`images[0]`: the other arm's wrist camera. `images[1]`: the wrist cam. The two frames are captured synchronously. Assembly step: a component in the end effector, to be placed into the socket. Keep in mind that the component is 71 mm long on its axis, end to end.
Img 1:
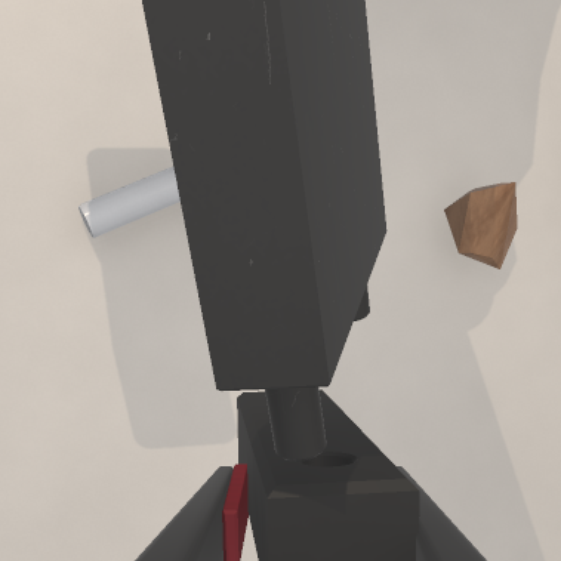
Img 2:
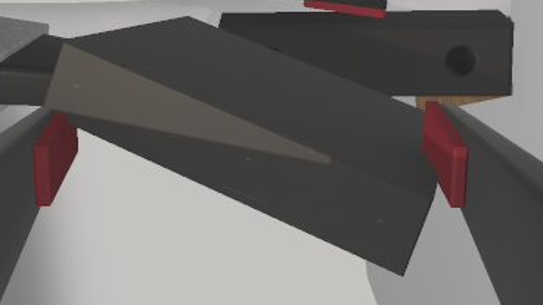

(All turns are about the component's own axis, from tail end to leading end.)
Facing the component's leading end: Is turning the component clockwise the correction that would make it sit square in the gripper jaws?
yes
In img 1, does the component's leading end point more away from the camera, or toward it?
away
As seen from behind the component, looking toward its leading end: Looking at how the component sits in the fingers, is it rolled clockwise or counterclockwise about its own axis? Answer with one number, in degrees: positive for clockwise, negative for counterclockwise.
+20
